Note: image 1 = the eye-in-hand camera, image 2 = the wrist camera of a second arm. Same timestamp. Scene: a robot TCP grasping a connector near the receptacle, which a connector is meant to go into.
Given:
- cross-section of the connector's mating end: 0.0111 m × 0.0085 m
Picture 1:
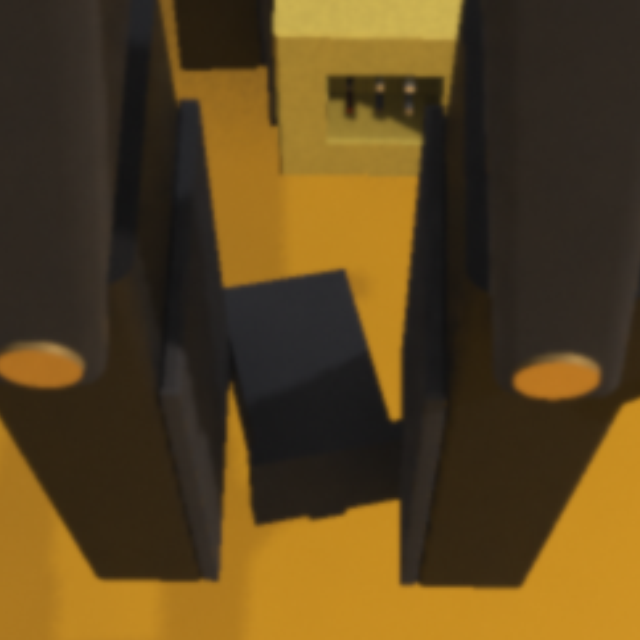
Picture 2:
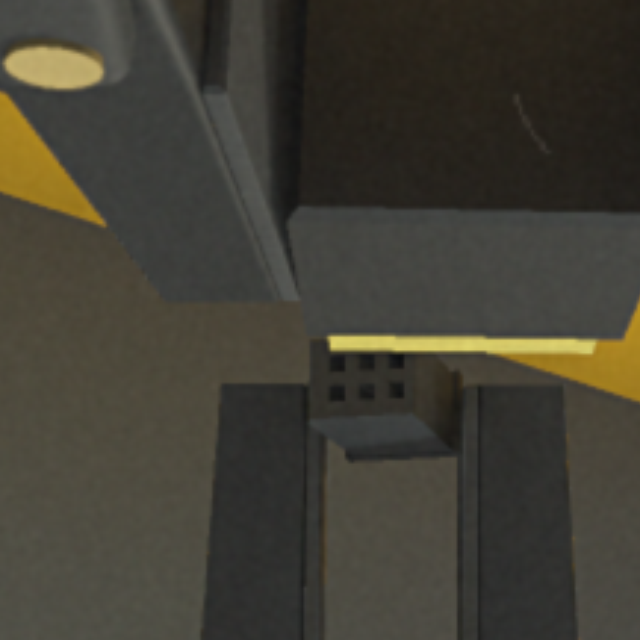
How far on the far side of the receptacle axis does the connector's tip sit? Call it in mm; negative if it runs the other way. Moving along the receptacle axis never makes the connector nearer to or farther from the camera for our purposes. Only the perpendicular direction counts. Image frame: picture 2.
-4
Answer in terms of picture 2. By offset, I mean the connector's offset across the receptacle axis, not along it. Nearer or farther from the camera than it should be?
nearer
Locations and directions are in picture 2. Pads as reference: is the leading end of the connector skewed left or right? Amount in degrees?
14 degrees left
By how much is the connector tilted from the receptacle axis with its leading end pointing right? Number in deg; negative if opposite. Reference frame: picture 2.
-14
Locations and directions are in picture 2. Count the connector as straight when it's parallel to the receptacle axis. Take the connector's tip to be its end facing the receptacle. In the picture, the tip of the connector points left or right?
left
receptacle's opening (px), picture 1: [384, 110]
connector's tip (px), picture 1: [282, 307]
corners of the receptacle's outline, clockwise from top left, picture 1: [325, 74], [445, 76], [440, 144], [326, 143]
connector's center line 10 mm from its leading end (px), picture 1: [306, 397]
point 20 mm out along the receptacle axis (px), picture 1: [384, 258]
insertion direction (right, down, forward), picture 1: [0.01, -0.82, 0.57]
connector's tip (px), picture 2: [361, 377]
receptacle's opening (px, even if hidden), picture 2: [462, 244]
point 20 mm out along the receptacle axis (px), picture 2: [455, 314]
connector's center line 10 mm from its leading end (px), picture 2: [386, 400]
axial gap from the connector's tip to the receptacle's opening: 29 mm
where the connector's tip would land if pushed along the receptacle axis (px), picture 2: [354, 284]
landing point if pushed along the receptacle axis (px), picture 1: [293, 80]
